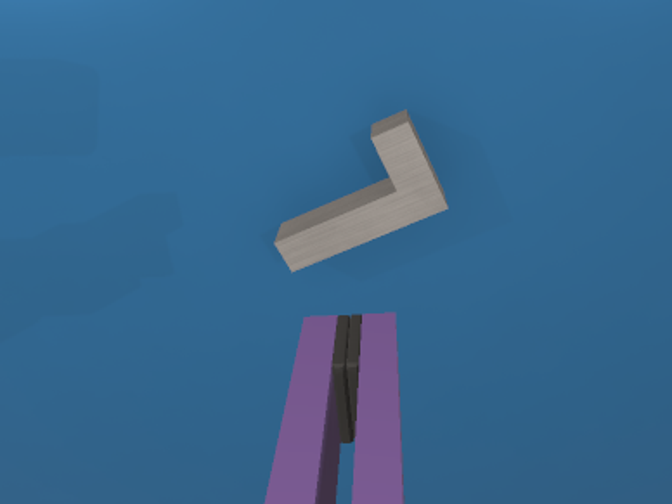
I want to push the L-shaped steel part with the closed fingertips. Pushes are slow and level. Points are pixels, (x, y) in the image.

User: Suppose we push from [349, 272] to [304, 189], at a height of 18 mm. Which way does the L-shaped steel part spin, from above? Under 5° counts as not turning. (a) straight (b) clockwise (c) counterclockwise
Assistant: b

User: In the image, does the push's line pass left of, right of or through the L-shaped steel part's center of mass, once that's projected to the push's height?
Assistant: Left of it

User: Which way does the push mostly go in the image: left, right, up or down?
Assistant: up
